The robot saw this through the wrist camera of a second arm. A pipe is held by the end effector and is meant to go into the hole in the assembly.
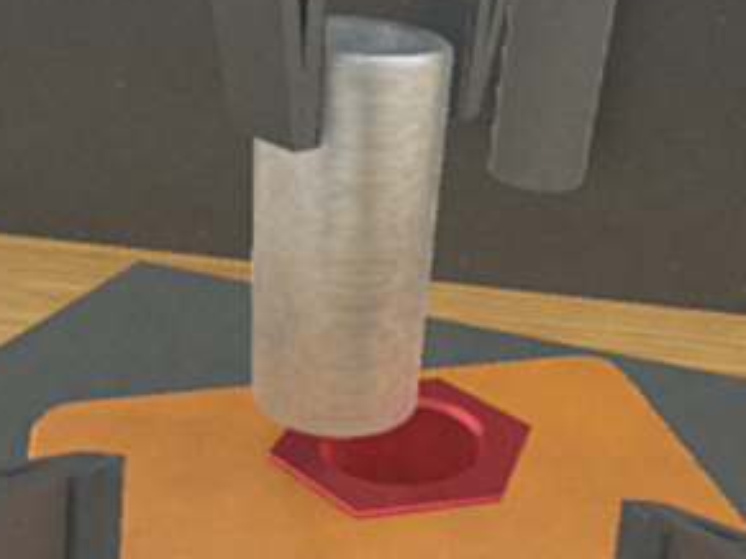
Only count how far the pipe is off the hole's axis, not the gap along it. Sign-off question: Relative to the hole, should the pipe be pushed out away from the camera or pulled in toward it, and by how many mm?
Out away from the camera, 6.1 mm
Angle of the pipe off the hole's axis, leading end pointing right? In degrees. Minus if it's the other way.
-4
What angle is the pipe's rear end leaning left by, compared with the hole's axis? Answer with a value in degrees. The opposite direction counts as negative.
-4
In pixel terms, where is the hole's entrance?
(402, 438)
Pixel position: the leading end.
(334, 394)
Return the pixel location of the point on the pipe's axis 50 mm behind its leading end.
(348, 147)
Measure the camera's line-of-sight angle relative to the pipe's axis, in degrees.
61°
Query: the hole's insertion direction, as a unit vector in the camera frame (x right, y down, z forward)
[-0.02, 0.82, 0.58]
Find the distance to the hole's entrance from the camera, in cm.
22.8 cm
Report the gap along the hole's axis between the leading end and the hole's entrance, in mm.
14.5 mm
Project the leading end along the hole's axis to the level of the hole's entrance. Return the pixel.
(336, 453)
